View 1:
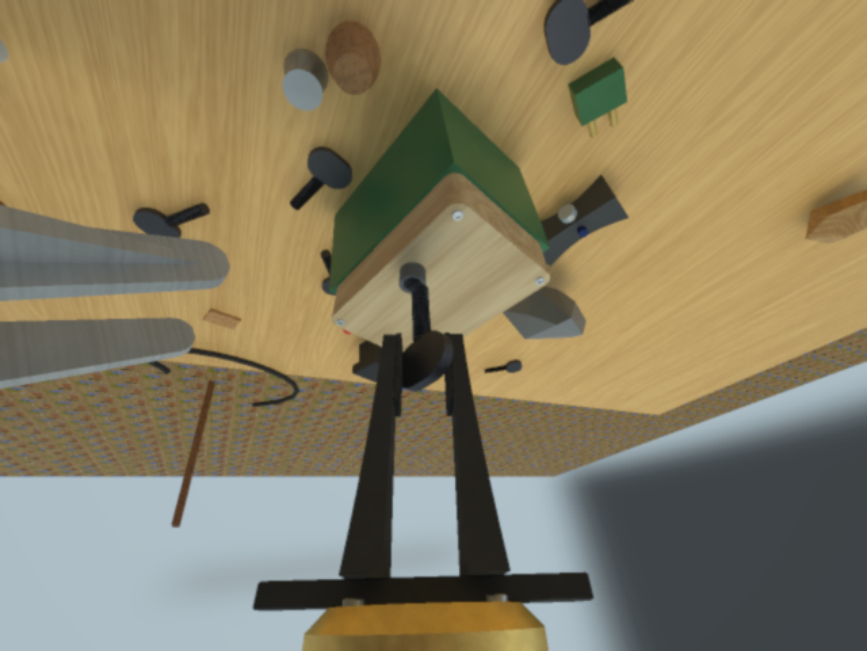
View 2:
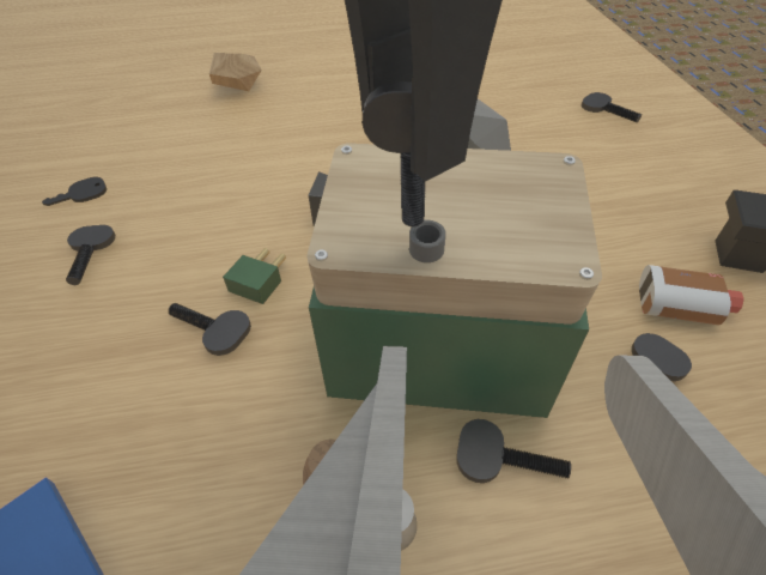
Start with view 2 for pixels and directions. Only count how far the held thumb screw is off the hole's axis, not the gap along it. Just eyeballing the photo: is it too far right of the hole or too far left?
It's too far left.
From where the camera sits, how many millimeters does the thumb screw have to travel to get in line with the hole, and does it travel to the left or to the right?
5.2 mm, to the right
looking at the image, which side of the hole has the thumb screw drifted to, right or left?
left
